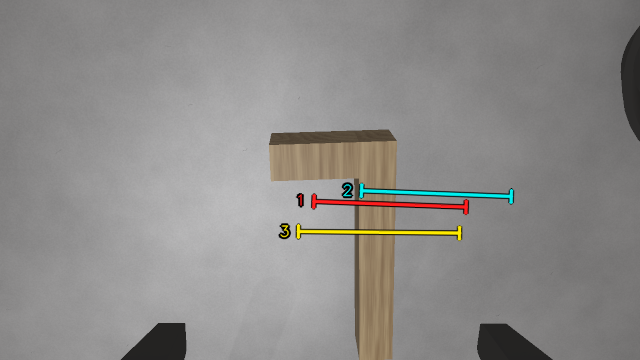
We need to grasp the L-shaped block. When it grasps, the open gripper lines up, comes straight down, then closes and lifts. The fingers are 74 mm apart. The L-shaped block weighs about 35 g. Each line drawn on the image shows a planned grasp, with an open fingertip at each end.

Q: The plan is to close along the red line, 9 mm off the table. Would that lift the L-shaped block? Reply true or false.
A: true
